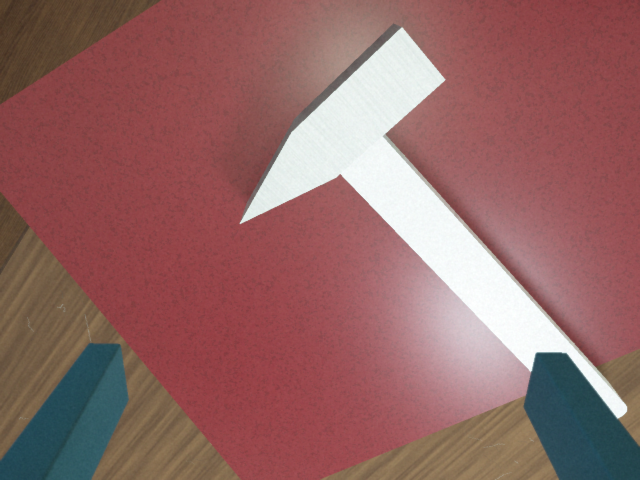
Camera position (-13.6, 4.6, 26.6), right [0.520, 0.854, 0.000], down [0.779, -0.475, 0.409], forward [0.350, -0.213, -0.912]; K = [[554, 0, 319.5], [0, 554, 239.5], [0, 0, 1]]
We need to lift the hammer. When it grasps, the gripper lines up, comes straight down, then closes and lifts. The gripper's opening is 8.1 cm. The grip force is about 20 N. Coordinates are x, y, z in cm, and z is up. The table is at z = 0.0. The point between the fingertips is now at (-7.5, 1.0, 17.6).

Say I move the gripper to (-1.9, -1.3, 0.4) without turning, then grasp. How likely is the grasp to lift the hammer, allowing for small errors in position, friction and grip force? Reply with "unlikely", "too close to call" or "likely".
unlikely

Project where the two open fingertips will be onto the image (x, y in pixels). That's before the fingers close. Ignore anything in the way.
(263, 260) and (416, 263)

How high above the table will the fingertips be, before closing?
0.4 cm
